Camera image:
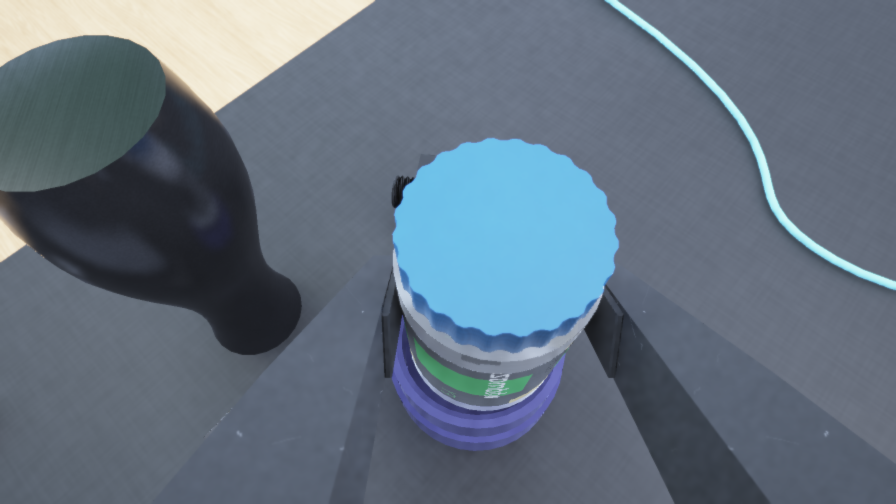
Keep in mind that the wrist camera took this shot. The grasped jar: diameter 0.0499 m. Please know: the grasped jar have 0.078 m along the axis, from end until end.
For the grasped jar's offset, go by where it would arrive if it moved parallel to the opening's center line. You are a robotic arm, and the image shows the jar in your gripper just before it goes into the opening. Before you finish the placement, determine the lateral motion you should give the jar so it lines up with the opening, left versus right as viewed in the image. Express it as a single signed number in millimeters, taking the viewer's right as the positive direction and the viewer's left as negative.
-2 mm
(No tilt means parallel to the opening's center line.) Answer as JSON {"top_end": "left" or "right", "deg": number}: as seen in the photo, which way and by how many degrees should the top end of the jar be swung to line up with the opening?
{"top_end": "left", "deg": 2}
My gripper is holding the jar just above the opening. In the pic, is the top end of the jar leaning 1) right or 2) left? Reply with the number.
1
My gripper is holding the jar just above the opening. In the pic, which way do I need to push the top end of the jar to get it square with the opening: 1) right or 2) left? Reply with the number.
2
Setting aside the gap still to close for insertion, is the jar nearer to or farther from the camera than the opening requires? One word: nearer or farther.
nearer
